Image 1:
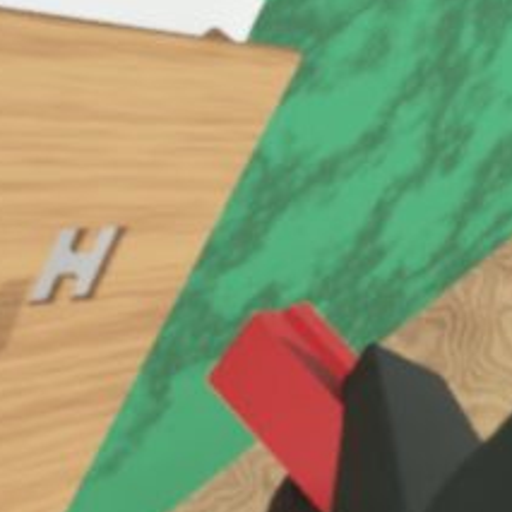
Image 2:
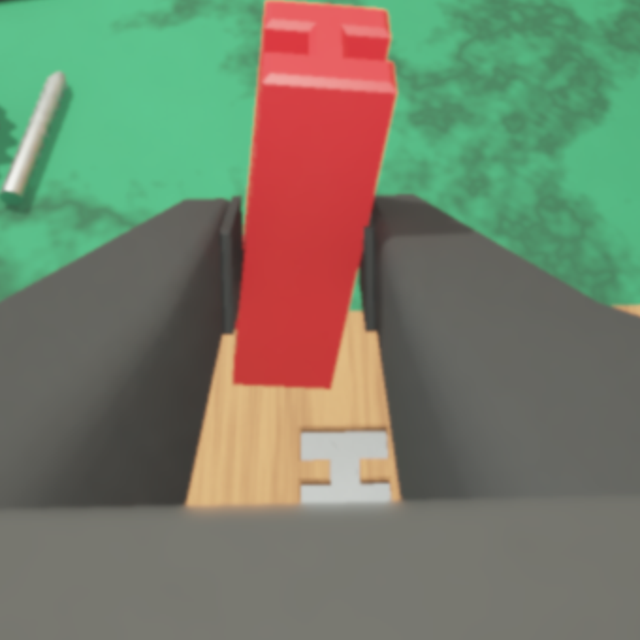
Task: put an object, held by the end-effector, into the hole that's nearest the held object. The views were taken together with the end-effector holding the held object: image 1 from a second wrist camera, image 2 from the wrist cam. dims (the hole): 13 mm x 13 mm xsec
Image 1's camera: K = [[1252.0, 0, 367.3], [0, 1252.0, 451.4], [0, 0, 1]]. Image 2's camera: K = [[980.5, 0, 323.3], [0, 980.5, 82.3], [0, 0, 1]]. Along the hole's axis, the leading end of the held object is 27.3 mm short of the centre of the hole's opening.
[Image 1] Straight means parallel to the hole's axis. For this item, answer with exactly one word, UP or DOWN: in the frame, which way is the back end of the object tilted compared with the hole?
DOWN
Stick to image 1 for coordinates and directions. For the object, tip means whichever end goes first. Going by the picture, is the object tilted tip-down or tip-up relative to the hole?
tip-up
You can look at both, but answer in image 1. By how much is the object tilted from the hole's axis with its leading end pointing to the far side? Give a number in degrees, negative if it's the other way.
-6
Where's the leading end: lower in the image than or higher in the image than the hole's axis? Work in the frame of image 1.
Higher
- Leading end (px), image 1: (254, 338)
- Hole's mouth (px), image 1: (79, 267)
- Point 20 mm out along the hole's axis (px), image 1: (174, 356)
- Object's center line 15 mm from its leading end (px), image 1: (328, 418)
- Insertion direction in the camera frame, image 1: [-0.71, -0.64, 0.28]
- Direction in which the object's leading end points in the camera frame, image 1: [-0.66, -0.72, 0.19]
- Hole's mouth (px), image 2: (345, 468)
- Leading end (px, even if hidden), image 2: (282, 347)
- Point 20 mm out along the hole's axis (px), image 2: (345, 401)
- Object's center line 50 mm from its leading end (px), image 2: (326, 56)
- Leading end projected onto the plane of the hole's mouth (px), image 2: (289, 444)
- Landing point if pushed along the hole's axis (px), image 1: (120, 218)
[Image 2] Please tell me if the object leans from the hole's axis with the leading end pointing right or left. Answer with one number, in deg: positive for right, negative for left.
-7
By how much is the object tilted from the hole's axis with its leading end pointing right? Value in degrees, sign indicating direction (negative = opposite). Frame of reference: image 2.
-7
